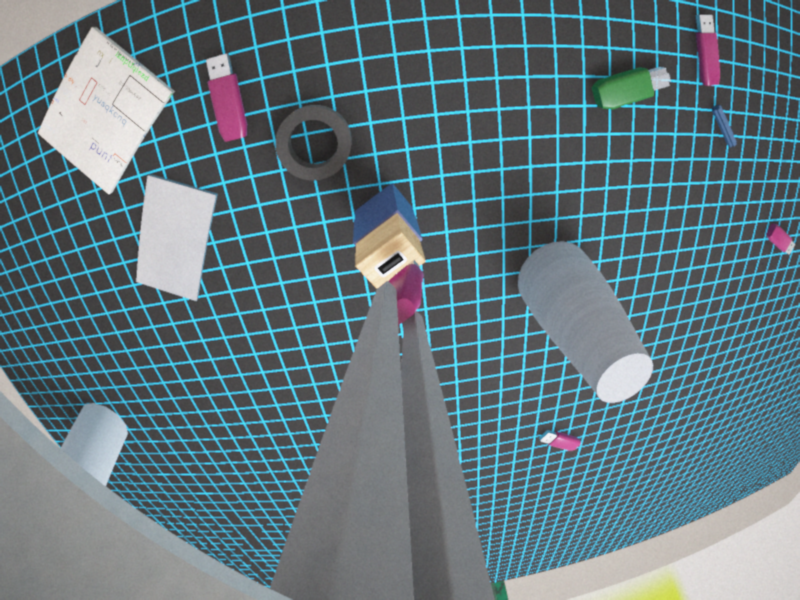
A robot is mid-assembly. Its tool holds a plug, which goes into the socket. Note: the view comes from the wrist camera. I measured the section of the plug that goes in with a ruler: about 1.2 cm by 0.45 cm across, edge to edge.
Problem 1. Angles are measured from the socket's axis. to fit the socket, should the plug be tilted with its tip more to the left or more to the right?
left

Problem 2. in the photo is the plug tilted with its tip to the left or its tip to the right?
right

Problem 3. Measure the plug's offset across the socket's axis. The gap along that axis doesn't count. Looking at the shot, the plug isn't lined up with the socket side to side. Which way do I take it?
Left

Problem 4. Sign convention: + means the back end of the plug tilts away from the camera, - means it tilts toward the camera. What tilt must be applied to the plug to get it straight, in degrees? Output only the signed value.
+13
